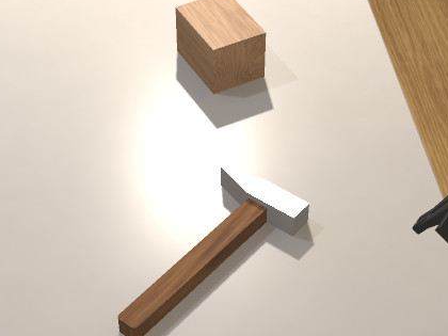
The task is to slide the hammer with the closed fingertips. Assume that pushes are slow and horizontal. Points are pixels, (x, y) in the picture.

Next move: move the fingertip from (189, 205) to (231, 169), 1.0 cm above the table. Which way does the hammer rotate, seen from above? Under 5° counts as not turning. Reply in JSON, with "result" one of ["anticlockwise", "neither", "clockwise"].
{"result": "clockwise"}
